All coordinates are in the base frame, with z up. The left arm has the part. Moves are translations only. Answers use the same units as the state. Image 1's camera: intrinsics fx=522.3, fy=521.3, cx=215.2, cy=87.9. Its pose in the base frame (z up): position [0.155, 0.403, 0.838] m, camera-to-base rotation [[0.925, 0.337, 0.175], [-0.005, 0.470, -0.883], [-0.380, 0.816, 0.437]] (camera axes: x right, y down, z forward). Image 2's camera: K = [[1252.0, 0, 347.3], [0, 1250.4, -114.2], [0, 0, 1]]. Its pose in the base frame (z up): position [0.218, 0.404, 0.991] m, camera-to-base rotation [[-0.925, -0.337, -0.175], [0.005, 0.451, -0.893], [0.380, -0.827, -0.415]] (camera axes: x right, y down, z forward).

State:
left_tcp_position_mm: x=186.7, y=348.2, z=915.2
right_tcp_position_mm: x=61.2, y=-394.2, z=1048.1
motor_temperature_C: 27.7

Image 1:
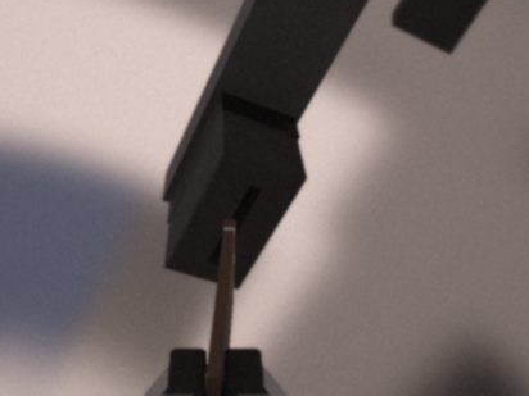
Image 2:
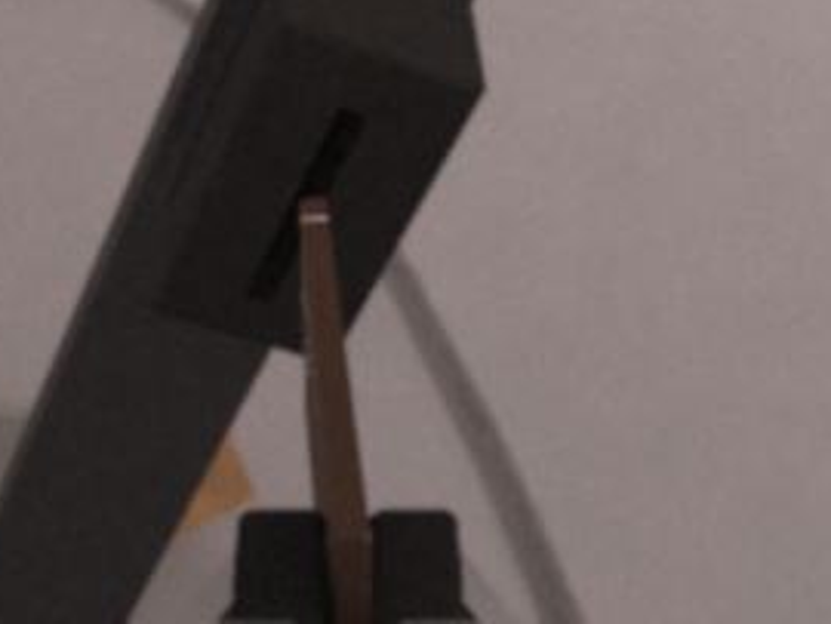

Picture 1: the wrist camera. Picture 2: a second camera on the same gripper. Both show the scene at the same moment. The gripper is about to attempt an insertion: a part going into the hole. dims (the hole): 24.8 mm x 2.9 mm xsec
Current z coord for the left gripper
915.2

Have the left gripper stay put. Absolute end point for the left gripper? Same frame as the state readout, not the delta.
x=186.7, y=348.2, z=915.2
